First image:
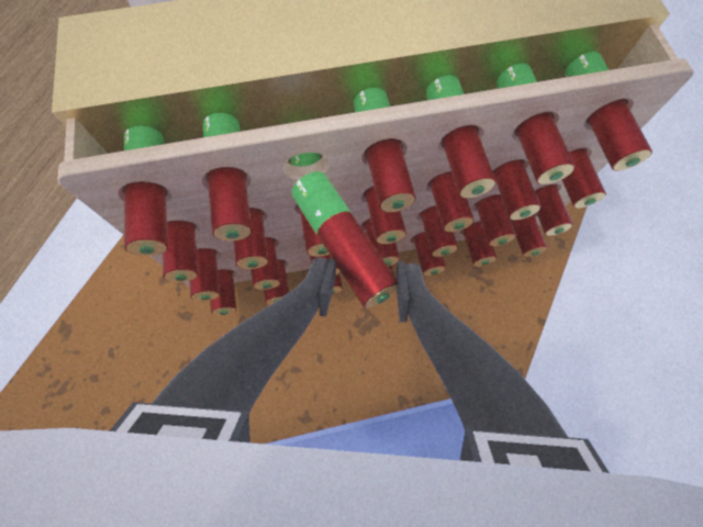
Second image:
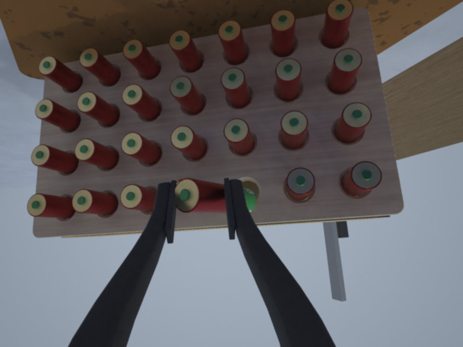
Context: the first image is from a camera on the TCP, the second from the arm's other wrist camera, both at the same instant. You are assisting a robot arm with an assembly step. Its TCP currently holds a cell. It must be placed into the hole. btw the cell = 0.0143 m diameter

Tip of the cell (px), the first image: [308, 184]
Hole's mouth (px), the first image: [306, 167]
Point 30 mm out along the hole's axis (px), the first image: [319, 235]
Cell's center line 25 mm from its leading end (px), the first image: [343, 237]
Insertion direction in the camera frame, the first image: [-0.19, -0.92, 0.35]
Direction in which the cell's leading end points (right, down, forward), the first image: [-0.52, -0.79, 0.32]
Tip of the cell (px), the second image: [244, 201]
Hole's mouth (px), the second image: [246, 191]
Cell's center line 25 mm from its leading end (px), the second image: [219, 198]
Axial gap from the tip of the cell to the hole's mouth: 12.2 mm
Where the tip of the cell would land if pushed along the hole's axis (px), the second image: [247, 202]
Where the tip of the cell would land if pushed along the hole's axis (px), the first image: [303, 157]
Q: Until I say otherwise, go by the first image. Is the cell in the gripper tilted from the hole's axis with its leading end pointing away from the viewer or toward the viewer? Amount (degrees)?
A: 1 deg away
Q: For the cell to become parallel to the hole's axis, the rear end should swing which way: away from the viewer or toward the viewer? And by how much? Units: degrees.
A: 1 deg away
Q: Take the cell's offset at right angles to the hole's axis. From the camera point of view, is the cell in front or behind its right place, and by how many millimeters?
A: In front, 6.6 mm
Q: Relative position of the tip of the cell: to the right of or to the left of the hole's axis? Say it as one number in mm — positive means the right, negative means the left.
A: -0.5
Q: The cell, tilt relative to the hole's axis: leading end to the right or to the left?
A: Left
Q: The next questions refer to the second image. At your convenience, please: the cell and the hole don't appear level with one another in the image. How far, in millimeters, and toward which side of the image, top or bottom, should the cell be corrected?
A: Toward the top, 6.6 mm
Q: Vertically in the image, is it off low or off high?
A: Low
